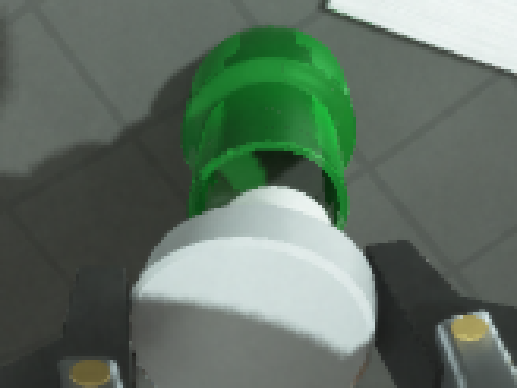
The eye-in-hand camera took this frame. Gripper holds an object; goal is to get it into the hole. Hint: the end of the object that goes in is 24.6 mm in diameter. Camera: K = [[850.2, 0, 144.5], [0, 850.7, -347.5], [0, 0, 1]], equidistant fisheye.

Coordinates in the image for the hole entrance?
(267, 211)
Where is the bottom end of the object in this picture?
(273, 234)
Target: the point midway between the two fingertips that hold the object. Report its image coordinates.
(246, 294)
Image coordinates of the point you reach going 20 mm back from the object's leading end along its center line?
(258, 296)
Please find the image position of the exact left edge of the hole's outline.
(195, 211)
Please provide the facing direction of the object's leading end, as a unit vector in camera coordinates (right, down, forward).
[0.25, 0.16, 0.96]
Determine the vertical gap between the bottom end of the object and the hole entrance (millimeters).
9
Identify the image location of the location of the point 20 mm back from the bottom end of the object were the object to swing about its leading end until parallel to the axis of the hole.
(273, 296)
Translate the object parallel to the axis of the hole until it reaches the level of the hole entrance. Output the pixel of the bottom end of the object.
(274, 211)
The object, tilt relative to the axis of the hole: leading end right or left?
right
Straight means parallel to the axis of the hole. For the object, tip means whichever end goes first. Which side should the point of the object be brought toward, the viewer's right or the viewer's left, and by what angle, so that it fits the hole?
The viewer's left, 6°
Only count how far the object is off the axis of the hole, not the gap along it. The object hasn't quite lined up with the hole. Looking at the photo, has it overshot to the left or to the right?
It has overshot to the right.
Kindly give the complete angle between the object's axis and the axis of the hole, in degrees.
6
